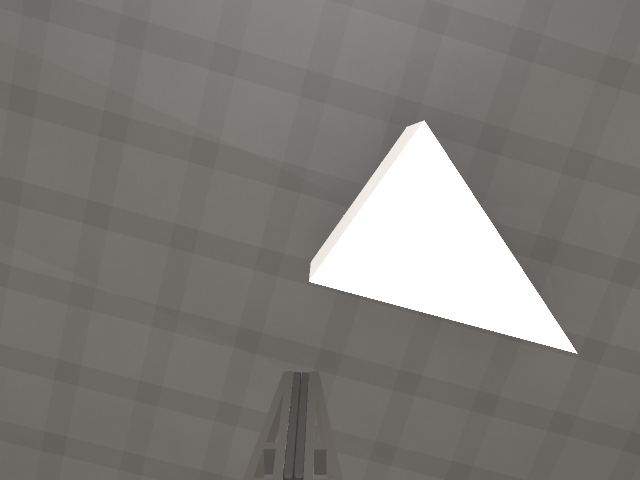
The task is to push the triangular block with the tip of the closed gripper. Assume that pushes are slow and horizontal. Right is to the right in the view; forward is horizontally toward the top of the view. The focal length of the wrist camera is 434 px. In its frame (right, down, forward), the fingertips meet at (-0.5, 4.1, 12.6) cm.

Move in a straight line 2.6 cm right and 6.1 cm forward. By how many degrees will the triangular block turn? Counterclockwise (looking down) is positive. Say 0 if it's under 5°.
-55

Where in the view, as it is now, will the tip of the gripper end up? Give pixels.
(398, 167)

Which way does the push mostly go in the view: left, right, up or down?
up

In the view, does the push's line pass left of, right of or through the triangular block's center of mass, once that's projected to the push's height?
Left of it

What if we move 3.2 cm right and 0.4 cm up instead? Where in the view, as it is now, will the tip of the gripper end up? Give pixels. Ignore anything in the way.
(414, 388)

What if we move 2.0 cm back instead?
(301, 443)

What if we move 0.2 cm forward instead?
(301, 374)
